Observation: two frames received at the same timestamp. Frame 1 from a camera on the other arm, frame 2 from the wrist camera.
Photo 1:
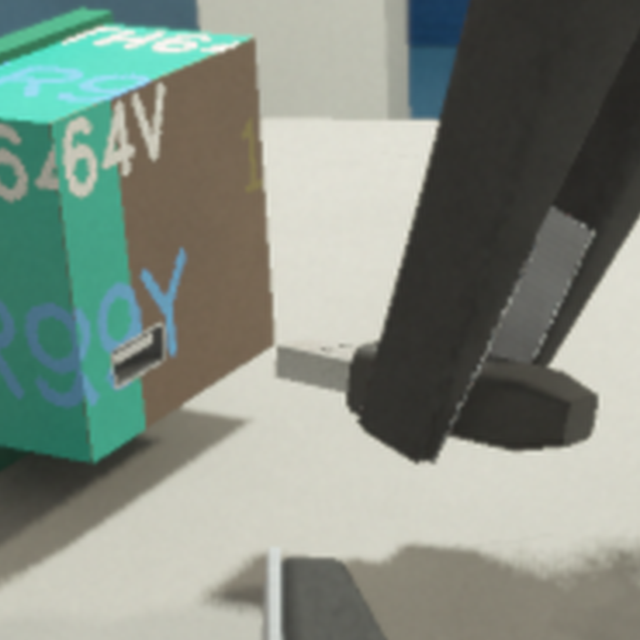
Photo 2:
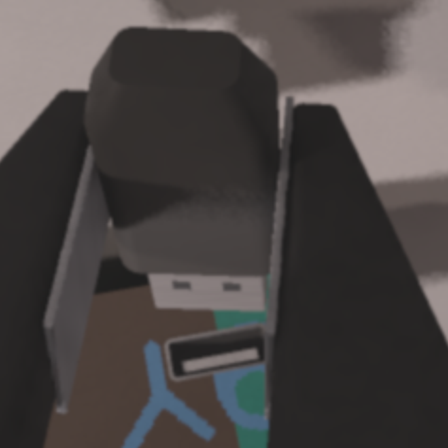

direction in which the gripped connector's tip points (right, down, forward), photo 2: [-0.08, 0.48, 0.87]
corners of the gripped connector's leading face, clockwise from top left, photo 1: (276, 344), (319, 336), (315, 368), (273, 377)
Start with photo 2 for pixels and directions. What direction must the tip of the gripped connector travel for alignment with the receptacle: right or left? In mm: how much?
0.2 mm left
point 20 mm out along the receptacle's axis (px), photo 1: (259, 374)
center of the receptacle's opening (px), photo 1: (139, 355)
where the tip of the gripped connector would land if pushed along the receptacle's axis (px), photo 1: (136, 331)
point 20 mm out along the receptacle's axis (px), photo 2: (209, 287)
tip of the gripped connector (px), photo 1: (296, 356)
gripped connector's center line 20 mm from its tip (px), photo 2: (197, 197)
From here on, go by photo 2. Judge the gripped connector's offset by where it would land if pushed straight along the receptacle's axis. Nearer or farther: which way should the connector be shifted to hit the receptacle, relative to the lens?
Farther
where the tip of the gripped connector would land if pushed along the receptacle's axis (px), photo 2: (224, 376)
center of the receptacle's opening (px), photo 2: (219, 351)
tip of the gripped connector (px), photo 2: (212, 292)
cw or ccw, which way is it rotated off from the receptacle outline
cw
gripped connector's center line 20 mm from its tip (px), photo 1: (428, 386)
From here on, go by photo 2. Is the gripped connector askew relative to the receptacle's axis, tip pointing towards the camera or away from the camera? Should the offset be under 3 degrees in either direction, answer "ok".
towards
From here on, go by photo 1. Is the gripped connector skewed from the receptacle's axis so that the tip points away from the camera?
no
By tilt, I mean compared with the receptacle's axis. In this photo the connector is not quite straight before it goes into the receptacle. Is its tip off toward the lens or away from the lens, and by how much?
Toward the lens, 2°
